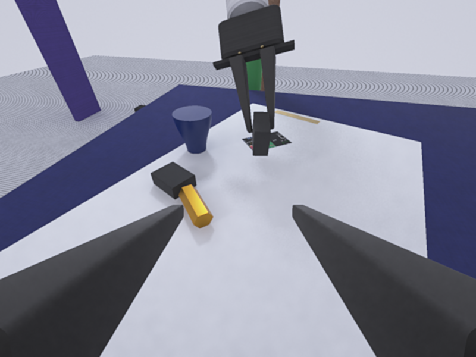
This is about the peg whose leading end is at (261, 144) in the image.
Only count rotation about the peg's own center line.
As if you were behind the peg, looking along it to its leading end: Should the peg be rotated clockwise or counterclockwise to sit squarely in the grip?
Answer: Clockwise
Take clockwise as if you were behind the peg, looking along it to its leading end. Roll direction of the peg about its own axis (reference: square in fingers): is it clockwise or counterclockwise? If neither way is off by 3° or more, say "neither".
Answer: Counterclockwise
